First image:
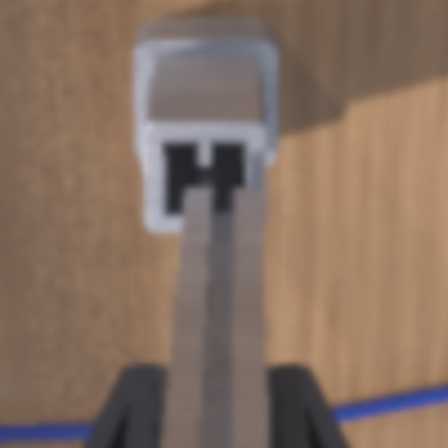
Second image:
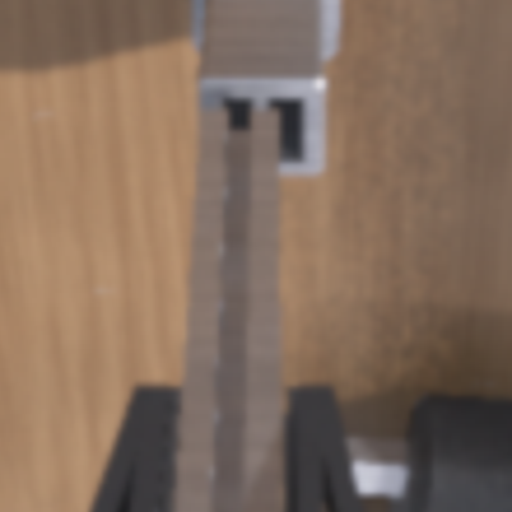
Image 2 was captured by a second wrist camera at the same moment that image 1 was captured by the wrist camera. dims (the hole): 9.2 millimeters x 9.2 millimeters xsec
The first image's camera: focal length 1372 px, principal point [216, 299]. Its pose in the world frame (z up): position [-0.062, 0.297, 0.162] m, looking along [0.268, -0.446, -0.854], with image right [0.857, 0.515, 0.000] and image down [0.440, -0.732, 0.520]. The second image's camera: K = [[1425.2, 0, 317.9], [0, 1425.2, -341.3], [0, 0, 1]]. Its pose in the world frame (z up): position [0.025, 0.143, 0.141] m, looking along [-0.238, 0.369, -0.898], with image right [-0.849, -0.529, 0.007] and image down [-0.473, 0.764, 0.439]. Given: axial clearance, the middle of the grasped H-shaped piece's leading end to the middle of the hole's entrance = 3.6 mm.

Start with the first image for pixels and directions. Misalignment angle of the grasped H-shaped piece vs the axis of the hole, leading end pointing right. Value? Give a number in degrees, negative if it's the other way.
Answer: +1

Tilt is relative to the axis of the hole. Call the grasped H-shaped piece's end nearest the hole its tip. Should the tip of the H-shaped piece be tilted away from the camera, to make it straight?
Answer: No

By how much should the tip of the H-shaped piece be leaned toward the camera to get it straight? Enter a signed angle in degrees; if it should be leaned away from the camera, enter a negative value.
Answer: 3°

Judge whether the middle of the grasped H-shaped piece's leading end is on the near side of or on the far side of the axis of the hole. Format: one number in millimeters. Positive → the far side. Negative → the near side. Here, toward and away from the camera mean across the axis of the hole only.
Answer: +3.0

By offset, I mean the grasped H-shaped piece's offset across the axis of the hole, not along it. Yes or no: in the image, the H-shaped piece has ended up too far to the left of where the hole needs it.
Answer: No

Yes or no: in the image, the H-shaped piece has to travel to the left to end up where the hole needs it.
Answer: Yes

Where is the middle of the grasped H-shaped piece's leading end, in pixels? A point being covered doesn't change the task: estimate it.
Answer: [223, 220]

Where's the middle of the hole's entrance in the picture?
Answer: [205, 180]

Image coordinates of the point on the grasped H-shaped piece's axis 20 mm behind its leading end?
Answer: [220, 309]

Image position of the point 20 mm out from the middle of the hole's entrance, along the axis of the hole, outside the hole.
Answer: [204, 273]

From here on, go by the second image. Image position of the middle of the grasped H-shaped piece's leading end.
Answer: [240, 134]

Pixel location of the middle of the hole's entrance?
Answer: [261, 130]

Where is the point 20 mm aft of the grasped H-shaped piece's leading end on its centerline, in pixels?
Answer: [235, 306]

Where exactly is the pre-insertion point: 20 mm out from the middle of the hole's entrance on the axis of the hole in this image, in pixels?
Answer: [254, 288]

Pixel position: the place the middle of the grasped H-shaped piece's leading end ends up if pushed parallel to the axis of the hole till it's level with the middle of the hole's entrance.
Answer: [242, 108]

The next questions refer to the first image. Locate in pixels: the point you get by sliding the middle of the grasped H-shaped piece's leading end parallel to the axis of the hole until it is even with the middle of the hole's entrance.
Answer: [223, 204]
